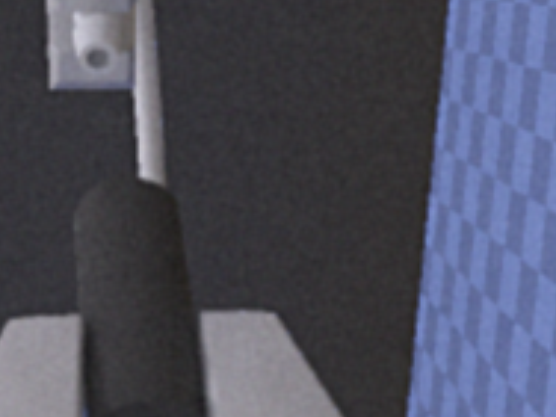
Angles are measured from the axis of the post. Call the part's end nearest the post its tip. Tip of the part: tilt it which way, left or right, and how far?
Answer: 2° to the right
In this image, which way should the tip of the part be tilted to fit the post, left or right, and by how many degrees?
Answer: Right, 2 degrees
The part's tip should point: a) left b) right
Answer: b
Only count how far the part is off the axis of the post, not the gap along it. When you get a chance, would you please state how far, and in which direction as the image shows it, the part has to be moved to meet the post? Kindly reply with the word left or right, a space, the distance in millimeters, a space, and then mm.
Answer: left 2.8 mm
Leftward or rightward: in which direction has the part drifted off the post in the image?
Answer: Rightward
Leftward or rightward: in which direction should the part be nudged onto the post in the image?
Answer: Leftward
